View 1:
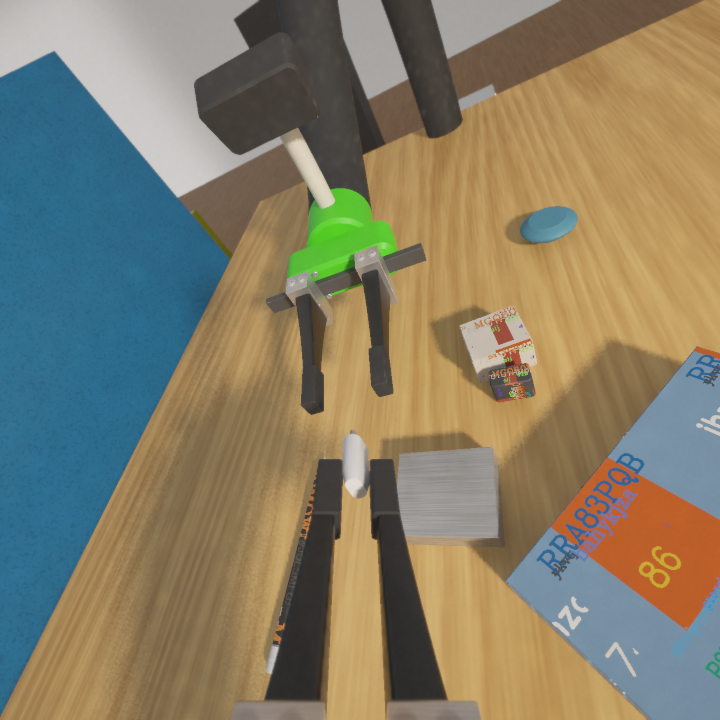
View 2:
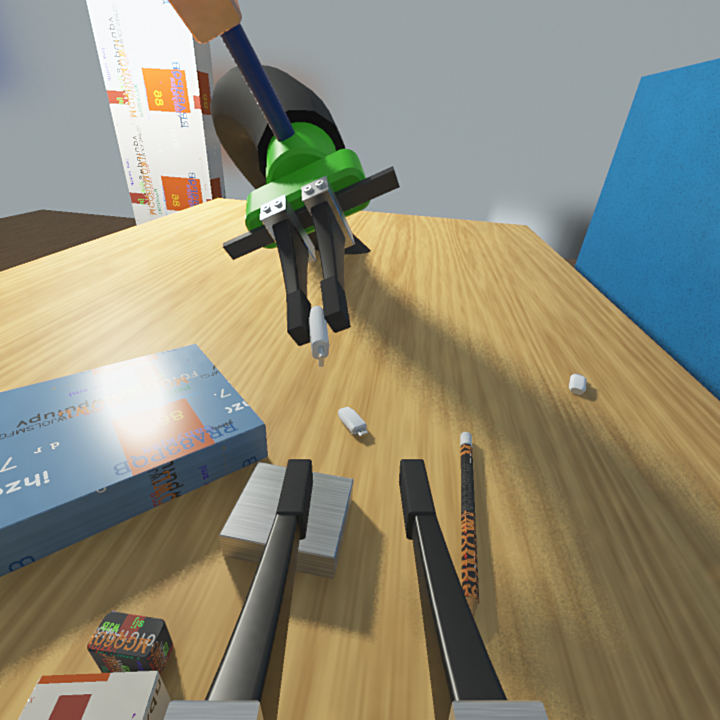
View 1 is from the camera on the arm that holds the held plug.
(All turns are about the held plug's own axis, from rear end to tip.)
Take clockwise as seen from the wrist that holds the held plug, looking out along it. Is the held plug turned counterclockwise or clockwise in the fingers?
Counterclockwise
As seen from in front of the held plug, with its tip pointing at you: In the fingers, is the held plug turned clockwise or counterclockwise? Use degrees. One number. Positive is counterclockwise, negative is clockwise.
-28
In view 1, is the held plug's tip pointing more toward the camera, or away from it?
Away
